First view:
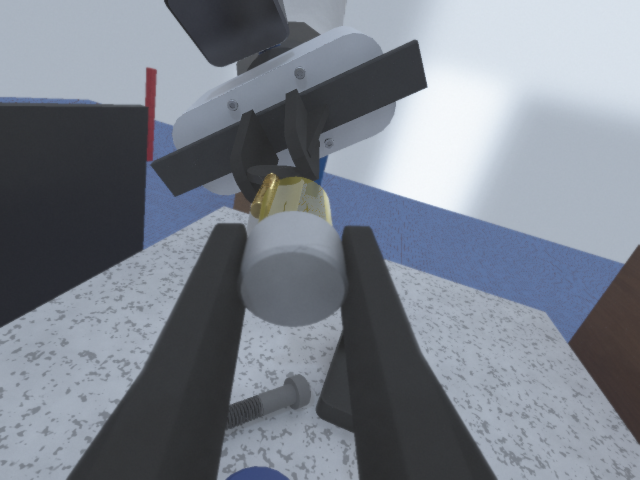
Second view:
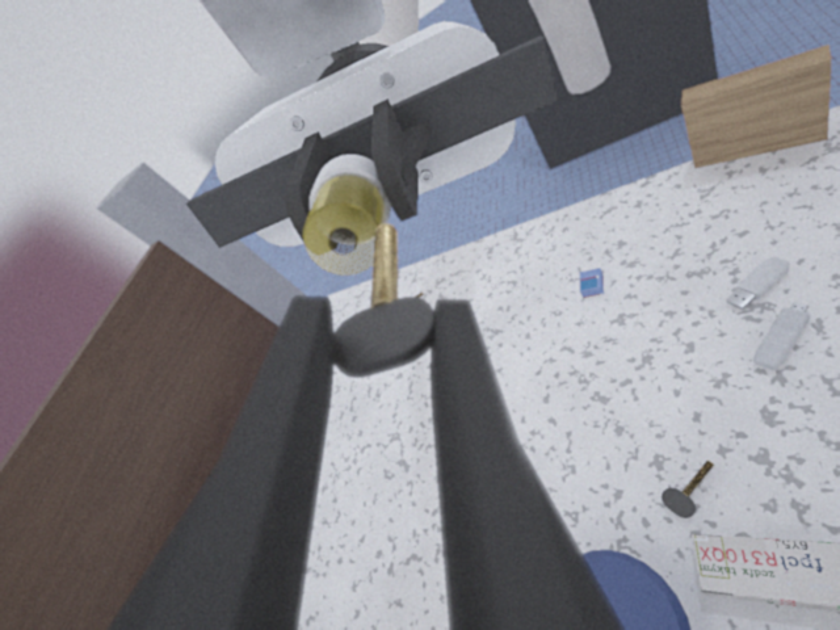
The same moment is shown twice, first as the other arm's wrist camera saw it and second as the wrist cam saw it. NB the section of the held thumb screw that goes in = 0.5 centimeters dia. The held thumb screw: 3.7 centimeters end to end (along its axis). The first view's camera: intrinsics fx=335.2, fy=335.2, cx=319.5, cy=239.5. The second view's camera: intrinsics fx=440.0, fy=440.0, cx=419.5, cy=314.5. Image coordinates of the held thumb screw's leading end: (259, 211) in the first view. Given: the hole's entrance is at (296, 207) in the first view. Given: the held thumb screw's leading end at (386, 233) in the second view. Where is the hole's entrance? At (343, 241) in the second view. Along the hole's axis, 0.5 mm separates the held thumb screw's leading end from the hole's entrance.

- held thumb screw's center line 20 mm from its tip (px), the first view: (270, 185)
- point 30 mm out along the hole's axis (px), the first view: (297, 161)
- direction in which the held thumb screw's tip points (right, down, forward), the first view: [-0.01, 0.48, -0.88]
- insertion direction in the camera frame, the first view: [0.04, 0.58, -0.81]
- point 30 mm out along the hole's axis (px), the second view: (325, 323)
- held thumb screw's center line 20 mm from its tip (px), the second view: (384, 292)
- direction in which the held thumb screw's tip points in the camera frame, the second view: [-0.04, -0.68, 0.73]
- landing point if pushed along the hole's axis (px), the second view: (386, 232)
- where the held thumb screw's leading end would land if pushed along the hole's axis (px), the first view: (259, 212)
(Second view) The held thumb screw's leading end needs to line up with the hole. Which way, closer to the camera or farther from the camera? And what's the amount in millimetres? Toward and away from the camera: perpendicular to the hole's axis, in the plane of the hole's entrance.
3.8 mm farther
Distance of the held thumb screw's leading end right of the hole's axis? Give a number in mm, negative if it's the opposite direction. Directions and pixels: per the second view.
8.9
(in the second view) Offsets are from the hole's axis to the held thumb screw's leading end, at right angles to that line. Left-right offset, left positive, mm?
-8.9 mm
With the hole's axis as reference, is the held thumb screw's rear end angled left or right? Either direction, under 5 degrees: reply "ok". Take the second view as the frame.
ok
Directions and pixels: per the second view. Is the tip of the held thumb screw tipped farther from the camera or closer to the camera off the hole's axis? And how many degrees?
8 degrees closer
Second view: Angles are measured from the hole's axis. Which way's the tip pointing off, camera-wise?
Toward the camera.
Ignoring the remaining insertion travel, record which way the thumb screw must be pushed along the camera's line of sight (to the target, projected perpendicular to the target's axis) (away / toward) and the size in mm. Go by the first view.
Toward, 2.9 mm
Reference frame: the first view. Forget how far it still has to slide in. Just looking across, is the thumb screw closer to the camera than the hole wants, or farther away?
farther away
